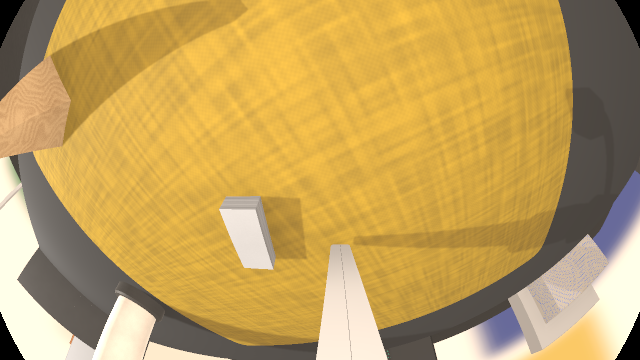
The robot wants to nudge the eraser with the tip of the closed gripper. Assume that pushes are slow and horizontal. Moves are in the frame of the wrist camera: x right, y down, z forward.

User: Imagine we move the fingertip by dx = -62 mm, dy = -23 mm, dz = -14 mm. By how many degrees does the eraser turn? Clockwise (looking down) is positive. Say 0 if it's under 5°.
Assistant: -42

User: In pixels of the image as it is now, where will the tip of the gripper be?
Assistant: (224, 210)

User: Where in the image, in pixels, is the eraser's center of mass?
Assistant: (250, 236)

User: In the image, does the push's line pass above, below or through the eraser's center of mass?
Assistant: Above it

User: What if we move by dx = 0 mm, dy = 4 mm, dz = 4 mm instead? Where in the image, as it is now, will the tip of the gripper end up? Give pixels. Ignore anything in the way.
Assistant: (339, 252)
